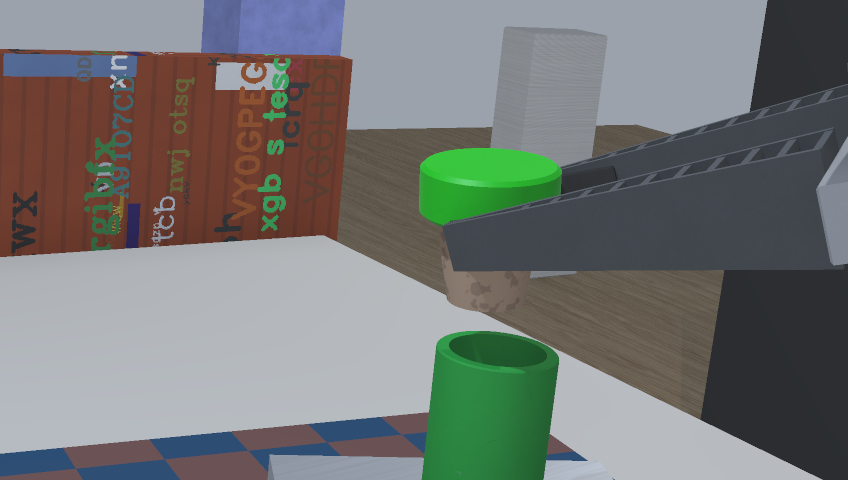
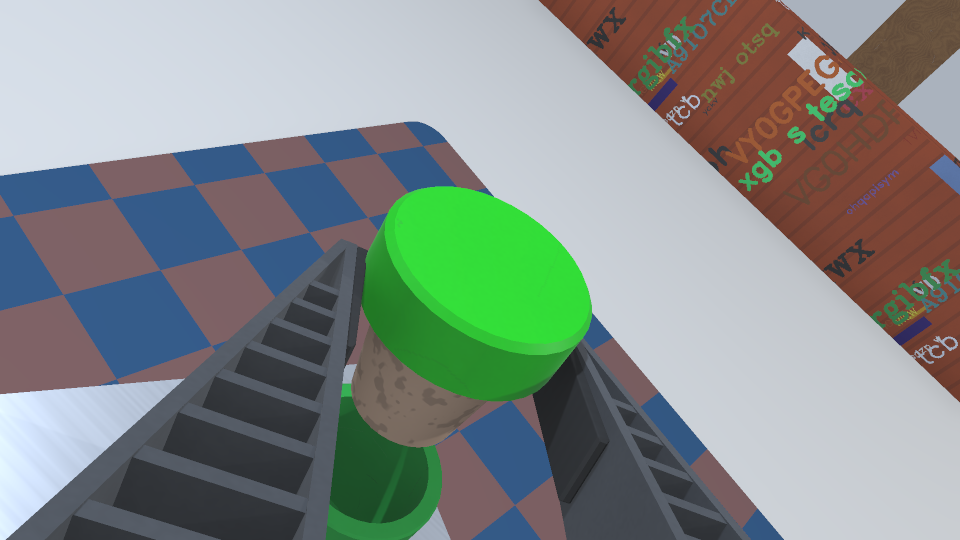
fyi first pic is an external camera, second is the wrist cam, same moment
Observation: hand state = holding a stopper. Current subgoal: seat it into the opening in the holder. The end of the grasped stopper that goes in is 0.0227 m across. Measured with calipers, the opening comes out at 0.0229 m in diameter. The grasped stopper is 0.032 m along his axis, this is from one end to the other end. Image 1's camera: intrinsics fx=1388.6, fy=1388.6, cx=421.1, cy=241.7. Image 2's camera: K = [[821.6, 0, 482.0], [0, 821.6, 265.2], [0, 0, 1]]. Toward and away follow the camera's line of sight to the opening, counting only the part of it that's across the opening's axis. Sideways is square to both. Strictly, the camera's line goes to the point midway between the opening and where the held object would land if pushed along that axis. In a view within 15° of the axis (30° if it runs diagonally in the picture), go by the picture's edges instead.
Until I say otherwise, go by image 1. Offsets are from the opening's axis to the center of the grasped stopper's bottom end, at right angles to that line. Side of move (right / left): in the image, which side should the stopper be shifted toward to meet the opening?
Right
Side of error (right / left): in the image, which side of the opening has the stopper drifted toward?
Left
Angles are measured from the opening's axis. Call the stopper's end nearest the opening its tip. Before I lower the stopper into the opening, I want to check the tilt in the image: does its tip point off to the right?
Yes
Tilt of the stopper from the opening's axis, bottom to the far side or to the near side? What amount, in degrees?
far side, 4 degrees
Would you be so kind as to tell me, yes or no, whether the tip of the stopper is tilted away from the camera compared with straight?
Yes
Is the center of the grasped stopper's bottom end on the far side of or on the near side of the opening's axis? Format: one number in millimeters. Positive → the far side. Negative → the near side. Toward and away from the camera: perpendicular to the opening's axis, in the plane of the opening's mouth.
+2
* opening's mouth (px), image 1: [497, 350]
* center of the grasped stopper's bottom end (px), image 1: [485, 298]
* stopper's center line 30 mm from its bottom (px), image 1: [490, 172]
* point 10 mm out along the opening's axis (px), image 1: [502, 308]
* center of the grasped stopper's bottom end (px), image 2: [405, 398]
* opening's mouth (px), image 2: [366, 456]
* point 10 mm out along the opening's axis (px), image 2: [394, 425]
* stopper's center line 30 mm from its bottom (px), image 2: [489, 268]
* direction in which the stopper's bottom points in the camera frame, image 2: [-0.44, 0.69, 0.57]
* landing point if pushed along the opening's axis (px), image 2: [373, 435]
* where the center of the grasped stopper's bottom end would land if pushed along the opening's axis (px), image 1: [480, 345]
